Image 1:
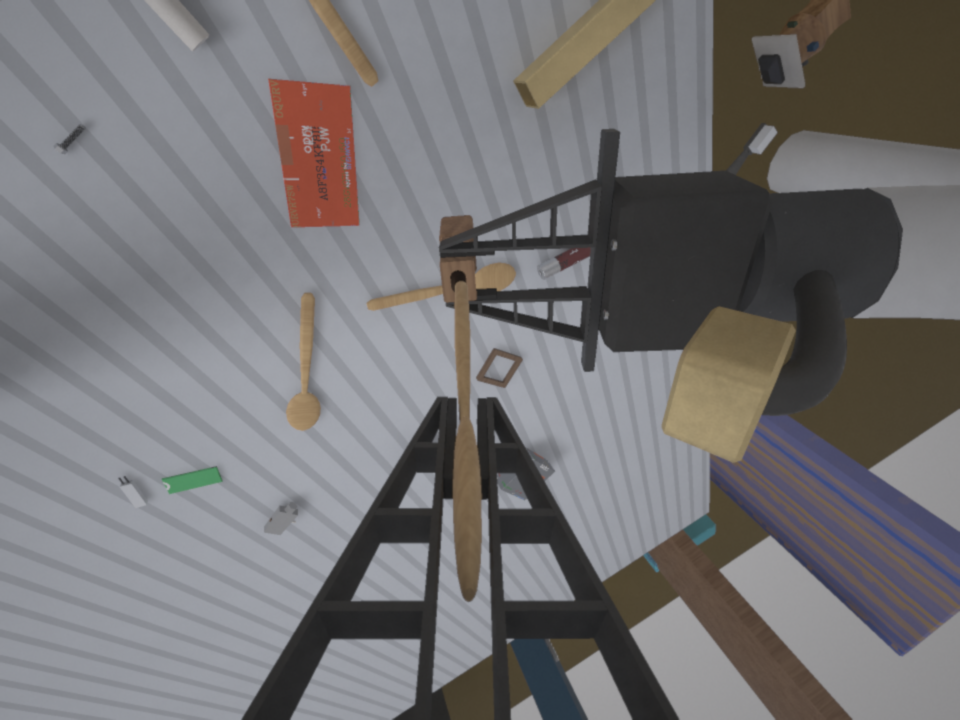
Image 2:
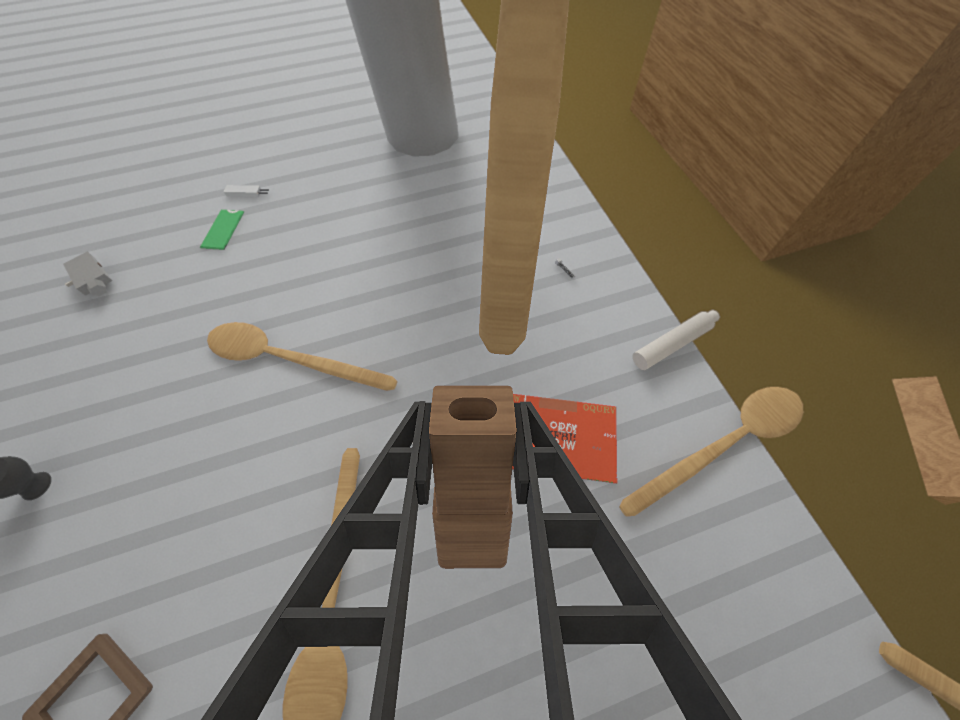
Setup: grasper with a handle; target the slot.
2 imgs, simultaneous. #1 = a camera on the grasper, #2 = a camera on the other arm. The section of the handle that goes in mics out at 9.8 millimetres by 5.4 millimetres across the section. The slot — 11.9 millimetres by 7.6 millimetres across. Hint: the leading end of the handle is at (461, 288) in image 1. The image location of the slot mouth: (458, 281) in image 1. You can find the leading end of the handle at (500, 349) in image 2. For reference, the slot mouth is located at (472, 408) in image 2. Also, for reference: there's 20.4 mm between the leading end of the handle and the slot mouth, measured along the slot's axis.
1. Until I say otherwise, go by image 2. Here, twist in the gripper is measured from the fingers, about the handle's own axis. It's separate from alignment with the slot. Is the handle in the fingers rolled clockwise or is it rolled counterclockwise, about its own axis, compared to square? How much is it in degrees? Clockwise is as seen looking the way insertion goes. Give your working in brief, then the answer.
Across its leading end, its midline runs from (487, 348) to (514, 350)
Square in the fingers, that would run from (487, 348) to (514, 350)
So it's rolled about 0°
Final answer: 0°

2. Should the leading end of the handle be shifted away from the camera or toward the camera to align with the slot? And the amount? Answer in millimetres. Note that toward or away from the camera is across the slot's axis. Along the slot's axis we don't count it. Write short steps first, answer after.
Image 2: leading end at (500, 349), slot at (472, 408)
Image 1: leading end at (461, 288), slot at (458, 281)
Let g be the gap along the axis, d the offset away from image 2's camera, and s the offset to the right in image 2
s ≈ 6.0 mm
In image 2 it looks 12.5 mm out along the axis: 0.67 g + 0.74 d - 0.03 s = 12.5
In image 1 it looks 1.1 mm across the axis (right is positive): -1.0 d - 0.04 s = 1.1
Solving: g = 20.4 mm, d = -1.3 mm
Final answer: away, 1.3 mm

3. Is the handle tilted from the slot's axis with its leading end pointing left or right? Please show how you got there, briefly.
Leading end at (500, 349)
50 mm back along its center line: (528, 66)
If it were straight, that would be at (517, 65)
The difference has a component of 11.2 px right
At about 7.41 px/mm, that's 11.2 / 7.41 = 1.5 mm
Its back end leans asin(1.5 / 50) = 2° that way, so its leading end points left
Final answer: left

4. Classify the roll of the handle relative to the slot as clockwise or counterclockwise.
clockwise

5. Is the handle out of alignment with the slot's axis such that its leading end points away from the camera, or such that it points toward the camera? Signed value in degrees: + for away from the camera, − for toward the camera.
0

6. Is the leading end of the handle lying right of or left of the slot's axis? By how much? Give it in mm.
right, 6.0 mm

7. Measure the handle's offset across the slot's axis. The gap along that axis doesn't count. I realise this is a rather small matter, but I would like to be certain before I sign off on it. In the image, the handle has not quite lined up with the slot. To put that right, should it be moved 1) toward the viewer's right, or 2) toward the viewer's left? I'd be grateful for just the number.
2
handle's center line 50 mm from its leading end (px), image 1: (462, 348)
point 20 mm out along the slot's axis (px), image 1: (458, 300)
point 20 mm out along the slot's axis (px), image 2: (472, 346)
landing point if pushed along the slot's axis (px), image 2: (497, 413)
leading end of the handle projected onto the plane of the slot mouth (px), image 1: (460, 270)

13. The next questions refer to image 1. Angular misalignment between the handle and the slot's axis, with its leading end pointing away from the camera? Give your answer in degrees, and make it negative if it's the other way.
+2
